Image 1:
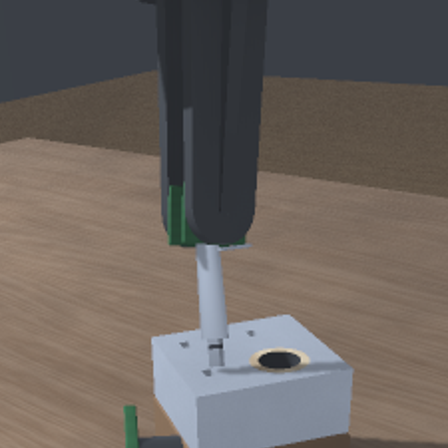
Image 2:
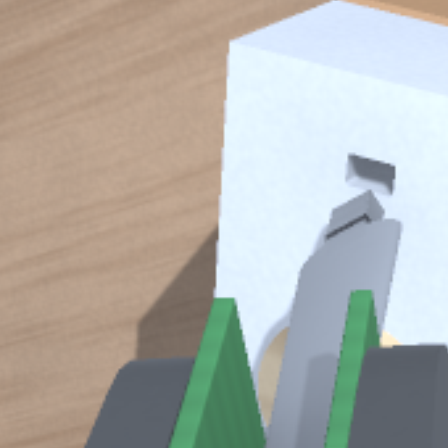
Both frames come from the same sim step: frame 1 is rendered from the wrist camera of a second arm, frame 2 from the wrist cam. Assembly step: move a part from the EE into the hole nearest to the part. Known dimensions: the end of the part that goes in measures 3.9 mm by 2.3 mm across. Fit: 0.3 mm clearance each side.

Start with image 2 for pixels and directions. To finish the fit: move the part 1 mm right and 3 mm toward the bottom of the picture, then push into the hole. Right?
Not yet. That move goes the wrong way. Tilt the part's rear end 19.1° left and 6.2° toward the top of the picture, pivoting on its tip. Roll it 37.5° clockwise, as seen from its rear end. Shift the part 1 mm right and 3 mm toward the top of the picture. Then slide it straight in.
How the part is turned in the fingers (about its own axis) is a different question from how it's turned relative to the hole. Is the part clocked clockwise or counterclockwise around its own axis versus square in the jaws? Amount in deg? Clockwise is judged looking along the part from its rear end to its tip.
counterclockwise, 25.8°
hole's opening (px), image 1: [208, 372]
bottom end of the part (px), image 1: [217, 366]
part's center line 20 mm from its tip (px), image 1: [211, 298]
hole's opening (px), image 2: [370, 175]
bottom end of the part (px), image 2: [358, 209]
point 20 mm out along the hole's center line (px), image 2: [261, 247]
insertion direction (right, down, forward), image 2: [0.28, -0.41, 0.87]
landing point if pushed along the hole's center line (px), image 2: [366, 204]
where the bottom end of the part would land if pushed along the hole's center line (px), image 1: [217, 371]
